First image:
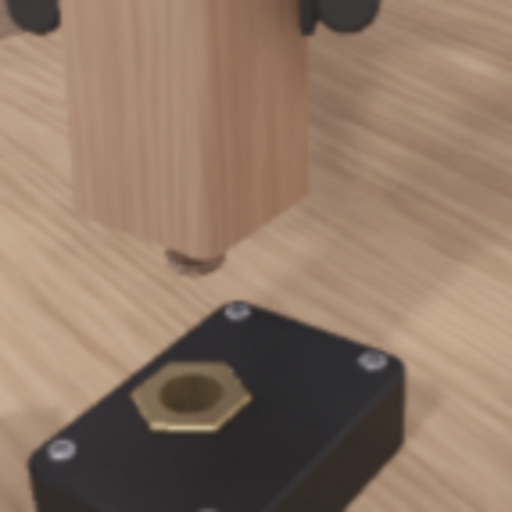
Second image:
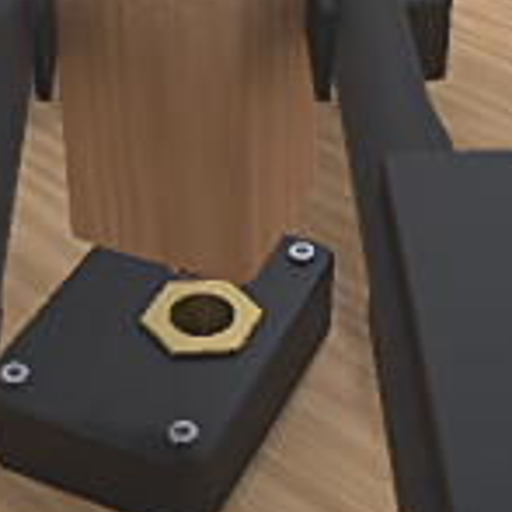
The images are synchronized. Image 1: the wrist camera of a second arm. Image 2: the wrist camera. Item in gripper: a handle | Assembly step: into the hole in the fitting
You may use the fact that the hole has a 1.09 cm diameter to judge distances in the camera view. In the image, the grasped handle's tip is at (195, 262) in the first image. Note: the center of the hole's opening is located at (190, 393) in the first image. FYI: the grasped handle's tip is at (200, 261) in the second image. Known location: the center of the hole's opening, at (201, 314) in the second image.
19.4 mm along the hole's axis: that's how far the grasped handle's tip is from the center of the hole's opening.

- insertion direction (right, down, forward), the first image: [0.05, 0.87, 0.50]
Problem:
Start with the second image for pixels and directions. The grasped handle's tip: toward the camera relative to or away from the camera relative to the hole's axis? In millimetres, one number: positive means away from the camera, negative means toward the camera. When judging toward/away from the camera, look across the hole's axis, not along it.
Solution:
-10
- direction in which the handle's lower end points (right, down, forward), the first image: [0.02, 0.88, 0.48]
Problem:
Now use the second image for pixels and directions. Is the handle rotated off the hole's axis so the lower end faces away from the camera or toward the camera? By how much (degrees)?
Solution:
away, 1 degree
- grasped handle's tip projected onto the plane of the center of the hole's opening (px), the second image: (201, 355)
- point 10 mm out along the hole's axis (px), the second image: (201, 267)
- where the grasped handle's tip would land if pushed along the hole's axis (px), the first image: (203, 359)
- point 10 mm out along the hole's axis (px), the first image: (186, 344)
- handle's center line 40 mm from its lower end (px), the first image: (186, 29)
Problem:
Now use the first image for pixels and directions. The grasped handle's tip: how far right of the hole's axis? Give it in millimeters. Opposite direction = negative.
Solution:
3
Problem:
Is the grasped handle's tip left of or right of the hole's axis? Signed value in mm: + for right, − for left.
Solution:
3
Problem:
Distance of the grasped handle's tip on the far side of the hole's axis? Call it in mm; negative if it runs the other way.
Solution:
9
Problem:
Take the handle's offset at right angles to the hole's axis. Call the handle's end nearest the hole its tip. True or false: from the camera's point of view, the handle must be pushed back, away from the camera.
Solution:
False
